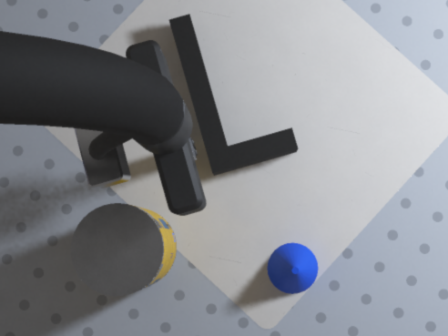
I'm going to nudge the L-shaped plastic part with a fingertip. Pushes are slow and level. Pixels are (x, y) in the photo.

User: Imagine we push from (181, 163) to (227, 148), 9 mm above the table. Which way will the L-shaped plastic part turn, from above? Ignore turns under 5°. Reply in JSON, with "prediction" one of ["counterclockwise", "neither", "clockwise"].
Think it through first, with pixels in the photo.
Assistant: In the photo, it goes mostly right.
The center of mass is at (219, 111).
The push's line passes below the center of mass.
Pushing right, below the center of mass, turns it counterclockwise.
Answer: {"prediction": "counterclockwise"}
